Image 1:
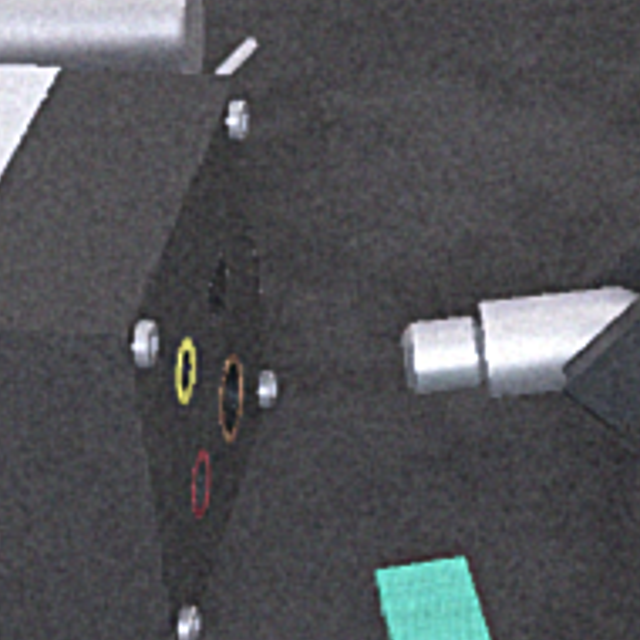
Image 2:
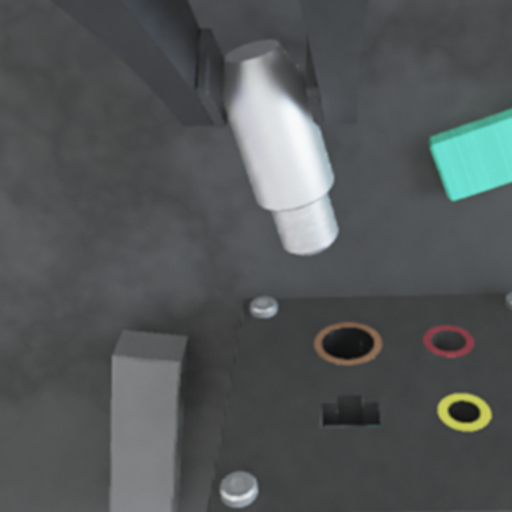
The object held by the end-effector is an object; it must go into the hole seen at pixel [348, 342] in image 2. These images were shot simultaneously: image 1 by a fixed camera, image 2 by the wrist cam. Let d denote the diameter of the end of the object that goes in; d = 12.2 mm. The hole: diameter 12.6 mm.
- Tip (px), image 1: (404, 359)
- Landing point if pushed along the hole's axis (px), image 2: (317, 357)
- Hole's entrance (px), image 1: (231, 398)
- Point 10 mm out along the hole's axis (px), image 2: (347, 306)
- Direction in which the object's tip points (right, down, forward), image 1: [-0.99, 0.11, 0.01]
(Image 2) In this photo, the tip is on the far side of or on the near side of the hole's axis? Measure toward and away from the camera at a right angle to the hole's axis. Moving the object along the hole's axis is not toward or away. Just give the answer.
Near side
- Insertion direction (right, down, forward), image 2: [0.03, 0.93, 0.36]
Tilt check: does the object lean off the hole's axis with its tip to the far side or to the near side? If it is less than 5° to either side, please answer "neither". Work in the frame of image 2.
neither
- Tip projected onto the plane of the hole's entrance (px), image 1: (237, 350)
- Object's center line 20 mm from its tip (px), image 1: (518, 346)
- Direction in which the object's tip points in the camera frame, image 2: [0.26, 0.89, 0.39]
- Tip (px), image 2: (312, 243)
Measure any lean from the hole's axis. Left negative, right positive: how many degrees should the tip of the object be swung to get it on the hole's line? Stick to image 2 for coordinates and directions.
-13°
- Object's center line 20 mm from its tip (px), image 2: (287, 162)
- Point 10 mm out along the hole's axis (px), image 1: (287, 401)
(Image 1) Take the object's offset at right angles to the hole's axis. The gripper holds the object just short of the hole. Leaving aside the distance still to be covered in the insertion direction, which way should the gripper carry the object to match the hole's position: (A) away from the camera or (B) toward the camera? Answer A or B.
B
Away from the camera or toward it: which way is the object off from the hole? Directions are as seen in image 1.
away
